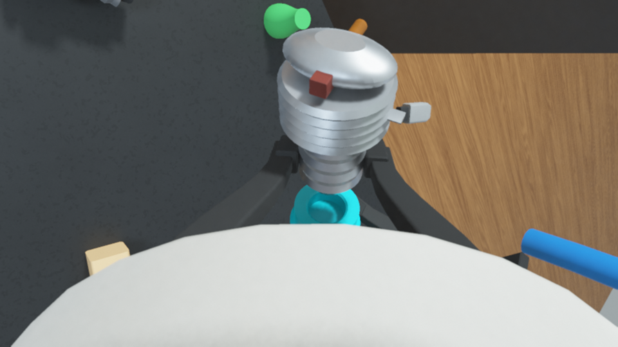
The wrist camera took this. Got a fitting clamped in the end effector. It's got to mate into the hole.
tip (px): (329, 180)
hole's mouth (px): (326, 205)
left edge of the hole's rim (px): (307, 203)
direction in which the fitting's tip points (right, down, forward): [-0.01, 0.62, 0.78]

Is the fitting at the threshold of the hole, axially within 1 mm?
no
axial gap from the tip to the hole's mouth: 13.1 mm
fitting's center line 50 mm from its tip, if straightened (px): (346, 58)
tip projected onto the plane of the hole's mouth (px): (326, 201)

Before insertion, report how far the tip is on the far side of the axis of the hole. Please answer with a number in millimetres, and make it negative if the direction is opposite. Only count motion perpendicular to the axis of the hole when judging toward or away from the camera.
+1.9

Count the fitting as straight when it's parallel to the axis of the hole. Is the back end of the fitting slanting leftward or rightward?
It slants leftward.
